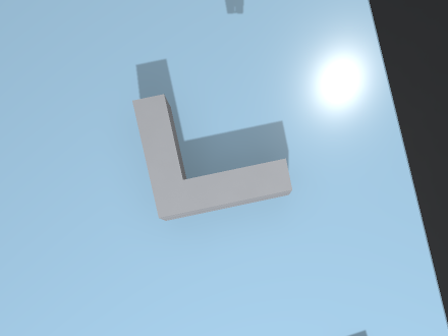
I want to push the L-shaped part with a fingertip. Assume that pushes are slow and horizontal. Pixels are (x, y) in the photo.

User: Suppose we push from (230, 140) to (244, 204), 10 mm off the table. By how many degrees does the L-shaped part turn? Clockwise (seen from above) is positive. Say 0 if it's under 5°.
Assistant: 28
